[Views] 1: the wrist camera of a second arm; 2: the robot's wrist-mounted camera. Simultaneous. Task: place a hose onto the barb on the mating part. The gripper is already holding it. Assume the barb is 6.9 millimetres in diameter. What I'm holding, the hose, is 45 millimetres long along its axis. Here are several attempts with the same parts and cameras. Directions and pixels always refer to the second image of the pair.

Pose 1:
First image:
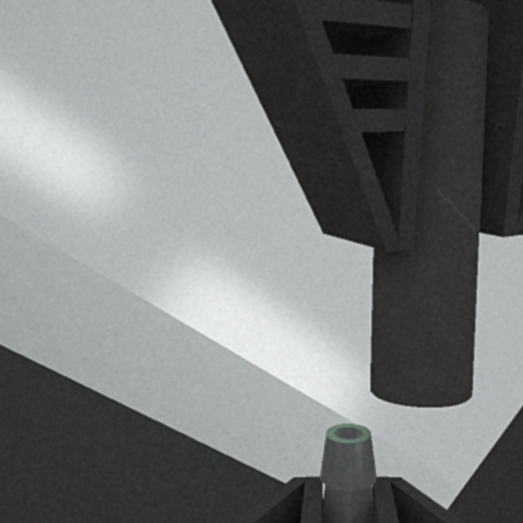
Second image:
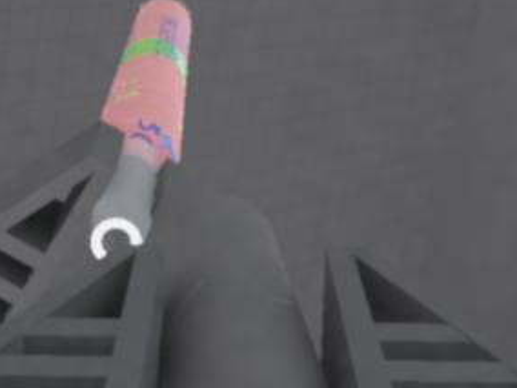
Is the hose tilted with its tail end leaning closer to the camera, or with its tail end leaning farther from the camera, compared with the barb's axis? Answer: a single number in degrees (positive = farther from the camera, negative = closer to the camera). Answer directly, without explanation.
-4.7
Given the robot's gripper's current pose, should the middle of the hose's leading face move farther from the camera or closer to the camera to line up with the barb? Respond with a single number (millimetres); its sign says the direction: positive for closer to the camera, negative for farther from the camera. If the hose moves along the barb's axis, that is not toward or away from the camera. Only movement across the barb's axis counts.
-1.2
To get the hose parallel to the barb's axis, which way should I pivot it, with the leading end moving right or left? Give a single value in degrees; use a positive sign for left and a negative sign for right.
-3.2
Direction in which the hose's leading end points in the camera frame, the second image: [-0.10, -0.07, 0.99]

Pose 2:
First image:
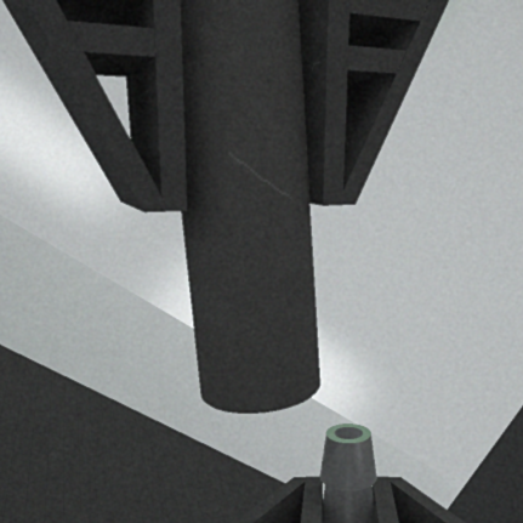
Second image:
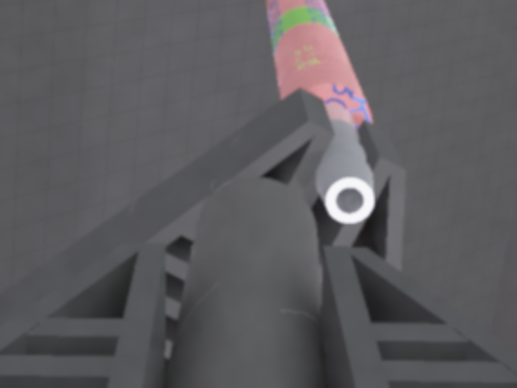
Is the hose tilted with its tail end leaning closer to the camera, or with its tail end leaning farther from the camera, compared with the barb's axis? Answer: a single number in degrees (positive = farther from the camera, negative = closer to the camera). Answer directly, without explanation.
-1.0
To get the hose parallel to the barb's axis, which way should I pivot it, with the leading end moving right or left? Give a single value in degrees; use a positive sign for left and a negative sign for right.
3.1
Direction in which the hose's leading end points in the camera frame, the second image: [0.05, -0.17, 0.98]

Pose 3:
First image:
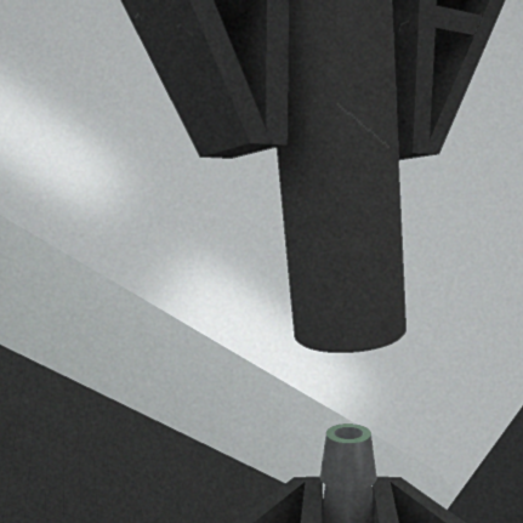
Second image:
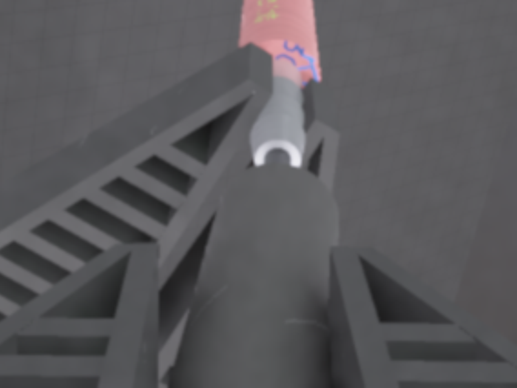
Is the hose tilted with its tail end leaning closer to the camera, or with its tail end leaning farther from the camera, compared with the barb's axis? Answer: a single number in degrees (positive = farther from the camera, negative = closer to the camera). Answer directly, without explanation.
0.0
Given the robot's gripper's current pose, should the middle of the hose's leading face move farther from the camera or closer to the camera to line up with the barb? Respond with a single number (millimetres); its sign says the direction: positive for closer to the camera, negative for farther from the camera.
0.0
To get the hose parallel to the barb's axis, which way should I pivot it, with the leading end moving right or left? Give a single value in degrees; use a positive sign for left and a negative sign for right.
5.0
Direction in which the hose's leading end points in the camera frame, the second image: [0.13, -0.26, 0.96]

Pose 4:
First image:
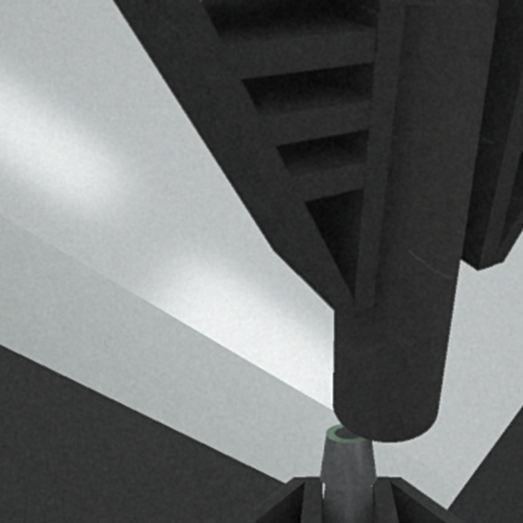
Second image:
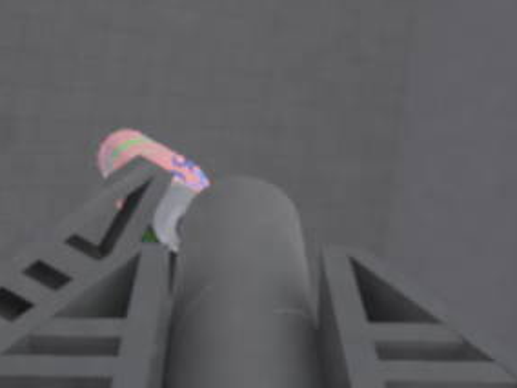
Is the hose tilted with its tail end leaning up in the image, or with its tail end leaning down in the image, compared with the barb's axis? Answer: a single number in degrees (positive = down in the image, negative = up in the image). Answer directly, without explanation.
18.5
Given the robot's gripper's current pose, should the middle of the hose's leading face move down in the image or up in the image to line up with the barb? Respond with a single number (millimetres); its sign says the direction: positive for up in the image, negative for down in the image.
0.2
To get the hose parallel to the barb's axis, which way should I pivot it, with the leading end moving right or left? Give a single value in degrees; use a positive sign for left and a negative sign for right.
9.6
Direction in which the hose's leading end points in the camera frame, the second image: [-0.01, -0.17, 0.98]
